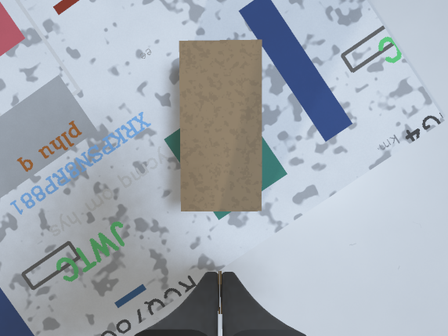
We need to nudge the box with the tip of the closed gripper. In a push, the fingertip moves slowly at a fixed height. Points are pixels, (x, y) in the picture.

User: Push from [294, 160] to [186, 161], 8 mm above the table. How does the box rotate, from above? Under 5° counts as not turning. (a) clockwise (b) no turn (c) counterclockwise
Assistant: a
